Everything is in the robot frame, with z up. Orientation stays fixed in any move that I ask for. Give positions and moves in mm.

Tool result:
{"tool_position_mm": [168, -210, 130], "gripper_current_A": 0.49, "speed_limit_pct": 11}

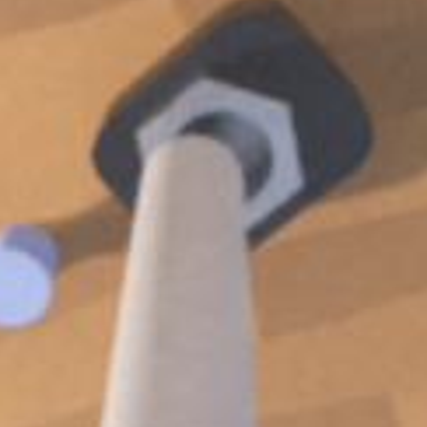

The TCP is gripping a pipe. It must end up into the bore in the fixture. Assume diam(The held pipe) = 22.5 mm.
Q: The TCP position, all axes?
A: [168, -210, 130]
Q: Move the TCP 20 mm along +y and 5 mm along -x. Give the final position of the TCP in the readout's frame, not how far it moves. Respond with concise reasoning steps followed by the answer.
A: Now at [168, -210, 130]
Move by [-5, 20, 0]
x: 168 - 5 = 163
y: -210 + 20 = -190
z: 130 + 0 = 130
So: [163, -190, 130]
